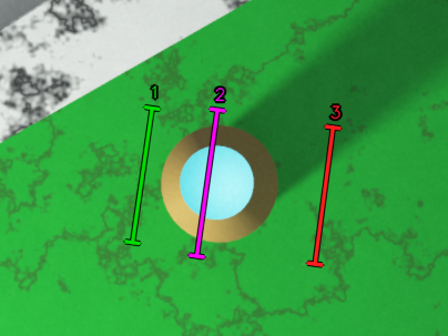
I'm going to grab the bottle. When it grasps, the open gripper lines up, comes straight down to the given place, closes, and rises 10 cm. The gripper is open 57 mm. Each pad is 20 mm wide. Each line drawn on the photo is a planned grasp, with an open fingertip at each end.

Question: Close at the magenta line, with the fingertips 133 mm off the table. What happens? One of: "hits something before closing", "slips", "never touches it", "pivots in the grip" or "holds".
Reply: holds
